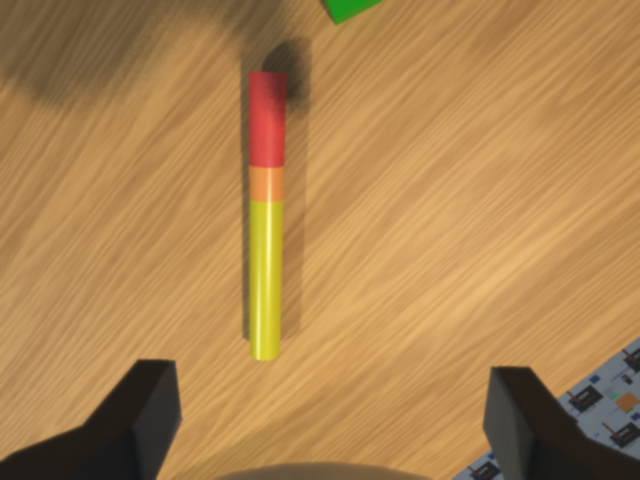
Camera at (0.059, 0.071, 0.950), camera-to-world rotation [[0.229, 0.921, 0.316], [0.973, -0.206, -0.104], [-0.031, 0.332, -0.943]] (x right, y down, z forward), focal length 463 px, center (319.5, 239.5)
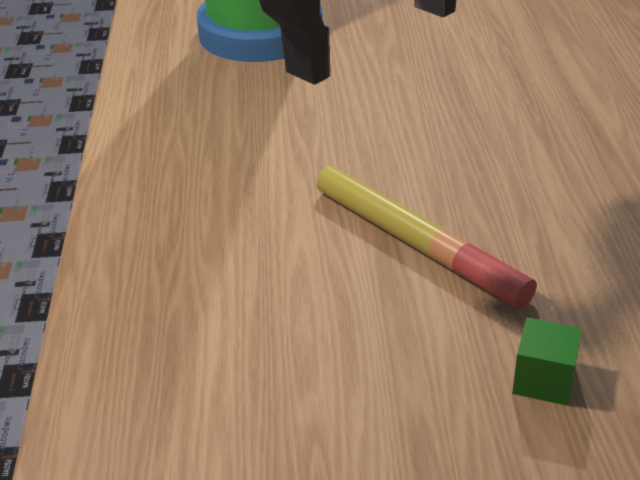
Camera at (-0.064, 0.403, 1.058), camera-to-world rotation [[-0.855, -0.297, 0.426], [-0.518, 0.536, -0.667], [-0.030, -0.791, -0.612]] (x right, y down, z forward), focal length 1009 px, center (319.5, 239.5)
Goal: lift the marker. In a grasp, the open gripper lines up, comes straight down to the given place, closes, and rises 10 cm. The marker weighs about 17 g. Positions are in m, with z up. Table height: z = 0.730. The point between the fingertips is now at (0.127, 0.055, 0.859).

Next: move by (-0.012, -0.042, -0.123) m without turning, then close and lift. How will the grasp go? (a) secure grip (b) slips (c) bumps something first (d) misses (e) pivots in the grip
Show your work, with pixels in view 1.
Open fingertips: (169, 224) and (317, 225)
Their height above the table: 0.006 m
Way in: clear.
The fingers overlap it by 0.010 m from their tips.
Width at the pads: 0.015 m
Once gripped, the pads press on it head-on.
Weight: about 17 g
Center of mass: (266, 225), 0.000 m horizontally from the middle of where it's gripped
The pads can hold that.
Answer: a
